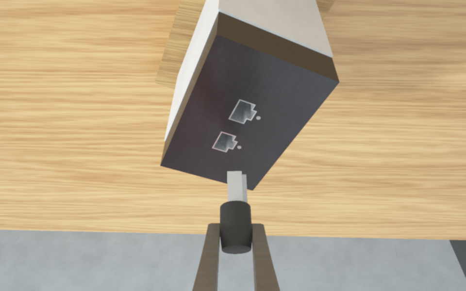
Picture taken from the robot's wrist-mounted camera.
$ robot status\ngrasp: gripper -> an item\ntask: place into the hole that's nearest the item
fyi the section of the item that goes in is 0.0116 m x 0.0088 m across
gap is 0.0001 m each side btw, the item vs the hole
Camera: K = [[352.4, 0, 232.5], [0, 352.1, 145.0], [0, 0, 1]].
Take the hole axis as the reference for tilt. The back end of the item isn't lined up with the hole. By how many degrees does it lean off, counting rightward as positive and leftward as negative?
+3°
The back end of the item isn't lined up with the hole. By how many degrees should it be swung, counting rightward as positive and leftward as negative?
-3°
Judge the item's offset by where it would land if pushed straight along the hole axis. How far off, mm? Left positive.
-6 mm
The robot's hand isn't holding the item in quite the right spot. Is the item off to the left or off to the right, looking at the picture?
It's off to the right.
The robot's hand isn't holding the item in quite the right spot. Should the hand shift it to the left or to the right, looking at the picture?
It should shift it to the left.
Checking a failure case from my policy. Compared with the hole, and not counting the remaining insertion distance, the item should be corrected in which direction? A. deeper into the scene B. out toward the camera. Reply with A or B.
B
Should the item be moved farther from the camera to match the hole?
No
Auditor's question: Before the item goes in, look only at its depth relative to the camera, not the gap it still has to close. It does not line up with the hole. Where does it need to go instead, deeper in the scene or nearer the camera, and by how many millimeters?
Nearer the camera, 4 mm
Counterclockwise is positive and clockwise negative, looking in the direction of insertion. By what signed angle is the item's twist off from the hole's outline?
+23°
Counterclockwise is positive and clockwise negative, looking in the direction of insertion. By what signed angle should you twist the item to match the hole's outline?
-23°
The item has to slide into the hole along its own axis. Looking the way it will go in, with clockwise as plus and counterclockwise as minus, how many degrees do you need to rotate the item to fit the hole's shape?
+23°
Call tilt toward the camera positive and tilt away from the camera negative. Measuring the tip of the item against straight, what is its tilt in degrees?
+10°
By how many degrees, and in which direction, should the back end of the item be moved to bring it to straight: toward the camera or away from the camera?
10°, toward the camera
